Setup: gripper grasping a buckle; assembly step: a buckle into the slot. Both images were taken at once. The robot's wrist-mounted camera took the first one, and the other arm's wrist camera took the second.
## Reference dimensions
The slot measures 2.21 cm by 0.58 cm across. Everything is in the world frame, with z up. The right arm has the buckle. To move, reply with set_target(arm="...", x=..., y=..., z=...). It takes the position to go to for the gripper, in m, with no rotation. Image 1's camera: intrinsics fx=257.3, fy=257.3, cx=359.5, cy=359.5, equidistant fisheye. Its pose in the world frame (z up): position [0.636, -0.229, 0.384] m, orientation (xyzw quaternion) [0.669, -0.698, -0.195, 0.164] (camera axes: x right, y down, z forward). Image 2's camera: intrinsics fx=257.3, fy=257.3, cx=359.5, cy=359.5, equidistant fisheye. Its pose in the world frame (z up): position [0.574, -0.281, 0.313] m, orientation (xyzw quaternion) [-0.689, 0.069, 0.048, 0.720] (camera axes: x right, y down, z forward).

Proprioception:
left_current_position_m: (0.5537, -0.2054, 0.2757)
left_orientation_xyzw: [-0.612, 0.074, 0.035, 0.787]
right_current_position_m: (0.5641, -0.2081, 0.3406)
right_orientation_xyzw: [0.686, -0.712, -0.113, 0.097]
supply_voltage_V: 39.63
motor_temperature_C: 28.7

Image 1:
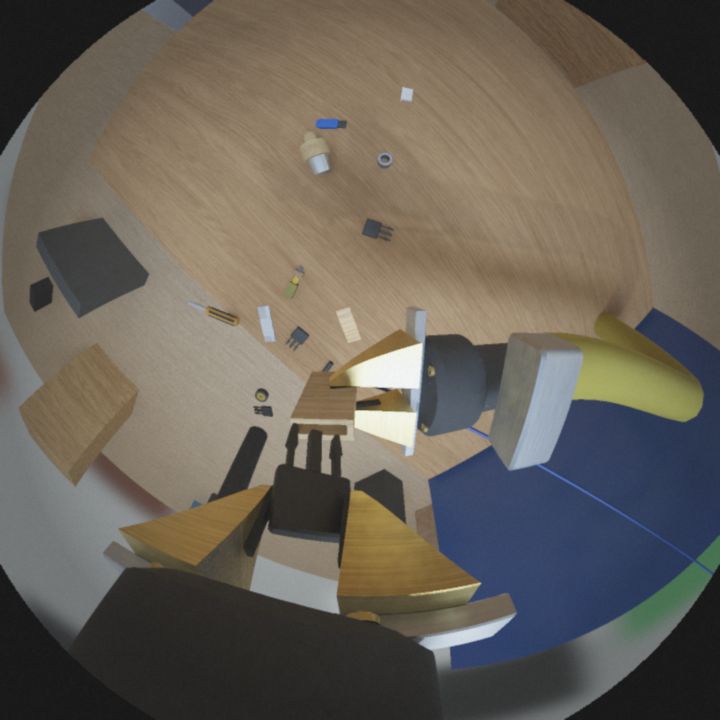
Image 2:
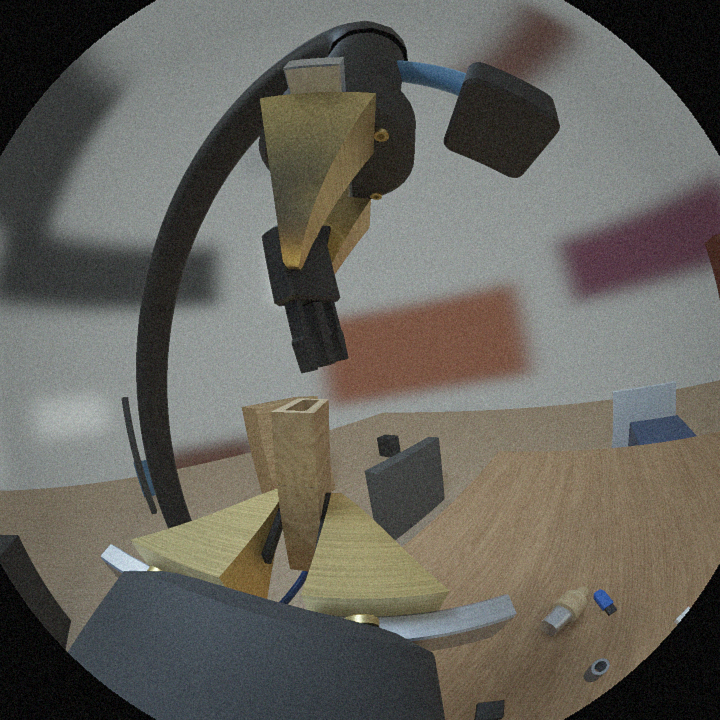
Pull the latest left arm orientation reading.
[-0.612, 0.074, 0.035, 0.787]
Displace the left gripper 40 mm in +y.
set_target(arm="left", x=0.5537, y=-0.1654, z=0.2757)
